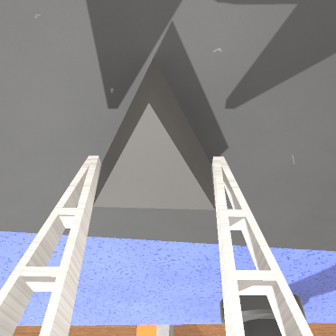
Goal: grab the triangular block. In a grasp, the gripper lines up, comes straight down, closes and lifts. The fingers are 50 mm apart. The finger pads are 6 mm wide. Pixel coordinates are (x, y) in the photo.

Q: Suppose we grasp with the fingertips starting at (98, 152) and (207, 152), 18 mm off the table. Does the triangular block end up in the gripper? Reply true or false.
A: true
